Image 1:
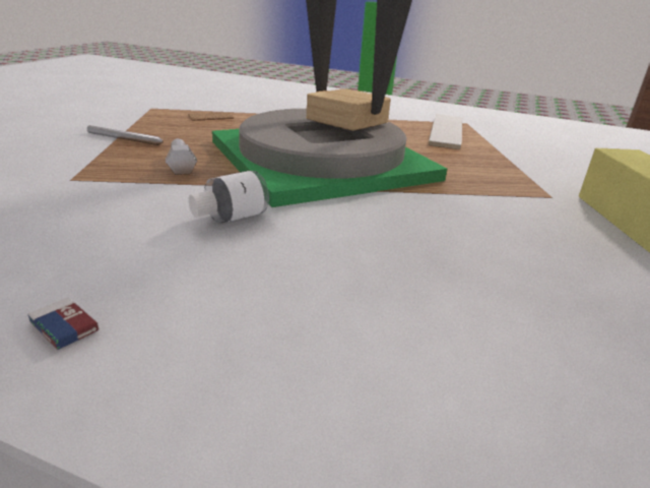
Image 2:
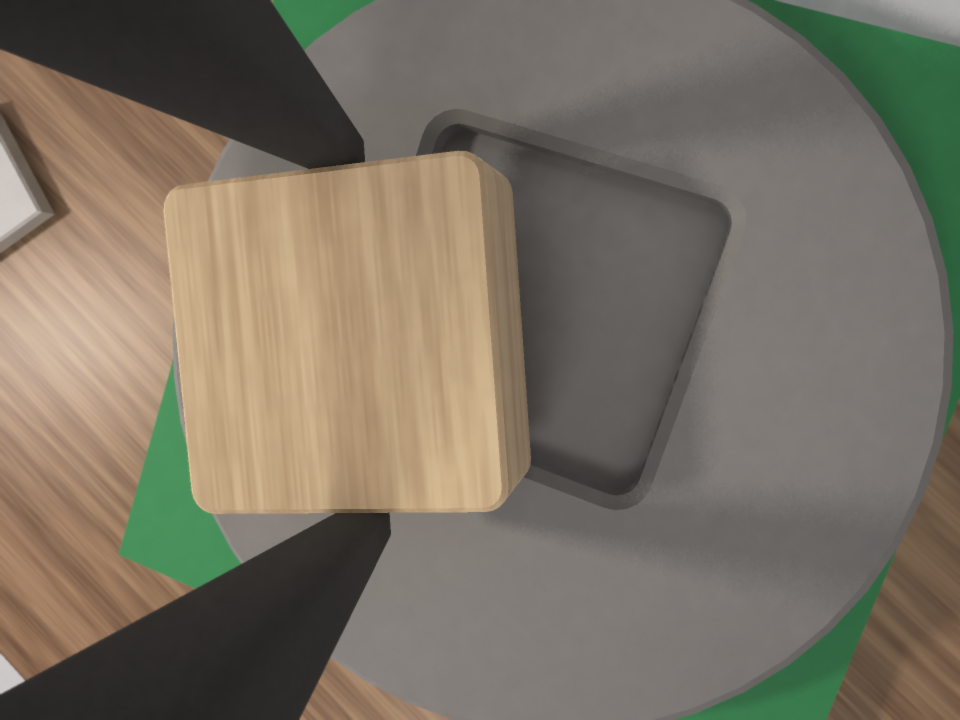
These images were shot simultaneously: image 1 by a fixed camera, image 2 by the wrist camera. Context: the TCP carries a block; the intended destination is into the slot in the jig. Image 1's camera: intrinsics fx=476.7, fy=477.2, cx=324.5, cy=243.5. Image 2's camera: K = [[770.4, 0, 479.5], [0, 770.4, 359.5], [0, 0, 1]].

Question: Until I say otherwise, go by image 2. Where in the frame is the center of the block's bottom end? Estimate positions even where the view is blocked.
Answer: (377, 336)
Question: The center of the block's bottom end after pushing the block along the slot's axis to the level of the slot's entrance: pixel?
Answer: (382, 335)
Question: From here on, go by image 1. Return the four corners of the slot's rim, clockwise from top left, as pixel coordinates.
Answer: (285, 124), (341, 120), (373, 137), (313, 143)
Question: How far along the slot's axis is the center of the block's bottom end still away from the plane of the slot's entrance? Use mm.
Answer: 3 mm
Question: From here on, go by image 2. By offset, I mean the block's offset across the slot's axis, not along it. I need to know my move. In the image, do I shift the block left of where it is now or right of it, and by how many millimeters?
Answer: Right of it, 27 mm
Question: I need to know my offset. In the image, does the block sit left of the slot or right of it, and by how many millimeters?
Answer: Left of it, 27 mm
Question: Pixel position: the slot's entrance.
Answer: (534, 308)
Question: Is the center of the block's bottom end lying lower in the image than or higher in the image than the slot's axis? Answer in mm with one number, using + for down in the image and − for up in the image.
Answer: 5
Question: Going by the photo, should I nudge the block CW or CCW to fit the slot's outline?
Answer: Nudge it 22° CW.
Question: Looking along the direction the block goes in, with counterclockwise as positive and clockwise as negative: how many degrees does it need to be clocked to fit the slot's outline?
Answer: -22°
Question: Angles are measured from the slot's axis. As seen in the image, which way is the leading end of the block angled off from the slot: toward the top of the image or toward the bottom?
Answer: top
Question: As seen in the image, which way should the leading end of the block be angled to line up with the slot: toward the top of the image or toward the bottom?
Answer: bottom
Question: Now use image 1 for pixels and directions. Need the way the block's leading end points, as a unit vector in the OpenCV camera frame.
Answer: [-0.06, 0.89, 0.45]
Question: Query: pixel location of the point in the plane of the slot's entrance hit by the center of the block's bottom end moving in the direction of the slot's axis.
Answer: (347, 124)
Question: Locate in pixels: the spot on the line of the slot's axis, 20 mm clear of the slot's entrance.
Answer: (330, 105)
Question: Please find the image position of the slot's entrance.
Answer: (328, 130)
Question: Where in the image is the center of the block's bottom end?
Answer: (347, 120)
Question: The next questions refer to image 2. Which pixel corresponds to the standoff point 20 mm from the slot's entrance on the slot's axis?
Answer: (516, 307)
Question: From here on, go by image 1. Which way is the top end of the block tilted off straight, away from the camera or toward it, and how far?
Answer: Away from the camera, 2 degrees
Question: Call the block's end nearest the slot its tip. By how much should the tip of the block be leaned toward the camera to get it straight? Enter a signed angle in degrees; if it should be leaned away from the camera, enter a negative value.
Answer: -2°
